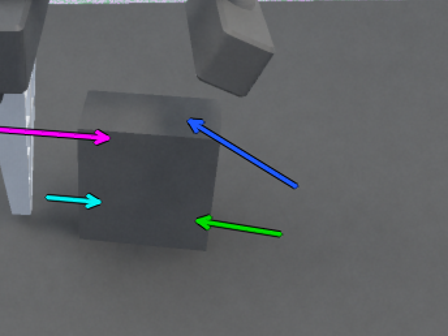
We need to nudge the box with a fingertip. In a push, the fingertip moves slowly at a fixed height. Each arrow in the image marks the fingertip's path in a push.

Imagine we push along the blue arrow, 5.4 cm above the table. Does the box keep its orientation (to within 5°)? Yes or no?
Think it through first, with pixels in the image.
The push goes from (295, 186) to (190, 121).
In the image, it goes mostly left.
The center of mass is at (148, 171). Projected to the push's height, it's at (150, 133).
The push's line passes above the center of mass.
Pushing left, above the center of mass, turns it counterclockwise.
Answer: No
